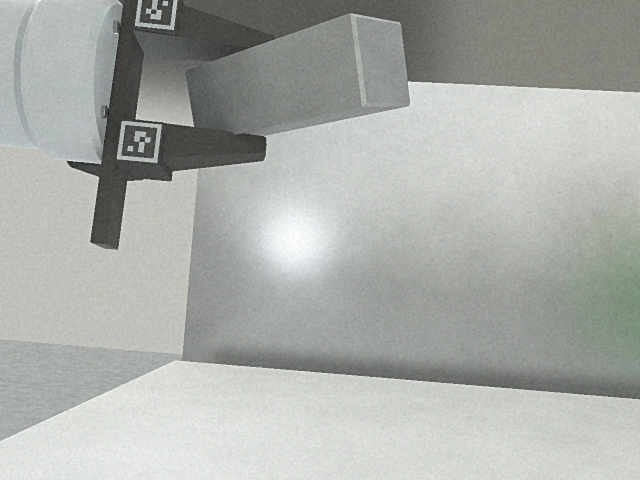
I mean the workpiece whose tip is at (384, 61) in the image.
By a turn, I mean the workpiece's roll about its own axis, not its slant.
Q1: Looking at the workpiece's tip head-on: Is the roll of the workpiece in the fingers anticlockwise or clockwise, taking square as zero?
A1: Anticlockwise
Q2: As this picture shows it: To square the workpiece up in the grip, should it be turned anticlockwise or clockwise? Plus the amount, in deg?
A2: Clockwise, 19°
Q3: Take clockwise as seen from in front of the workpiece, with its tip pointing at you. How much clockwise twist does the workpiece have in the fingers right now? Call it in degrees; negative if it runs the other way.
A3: -19
